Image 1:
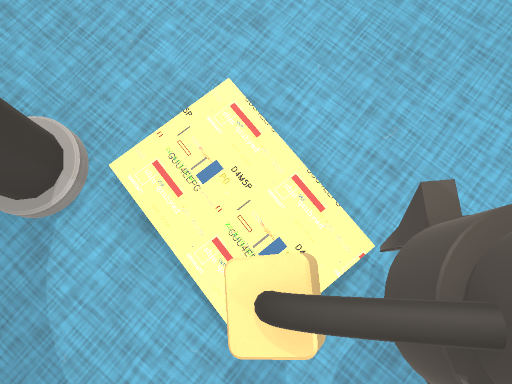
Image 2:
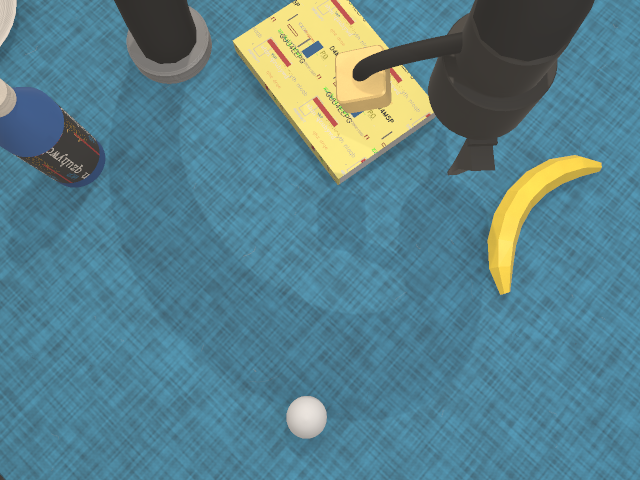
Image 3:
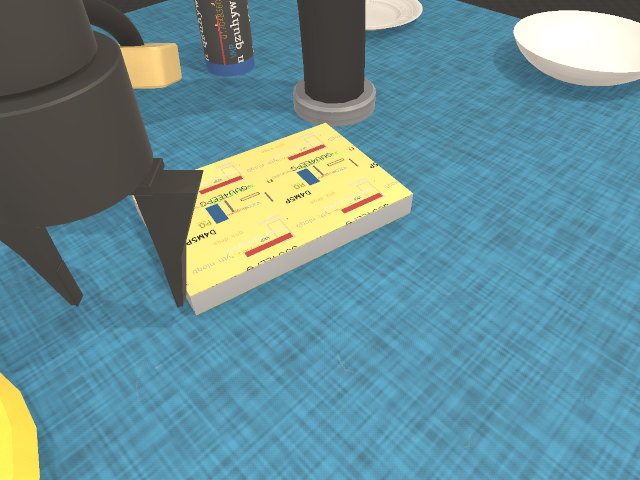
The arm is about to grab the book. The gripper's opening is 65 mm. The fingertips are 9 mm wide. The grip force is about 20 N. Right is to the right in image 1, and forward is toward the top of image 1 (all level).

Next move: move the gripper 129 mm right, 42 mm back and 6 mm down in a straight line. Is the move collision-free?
No.
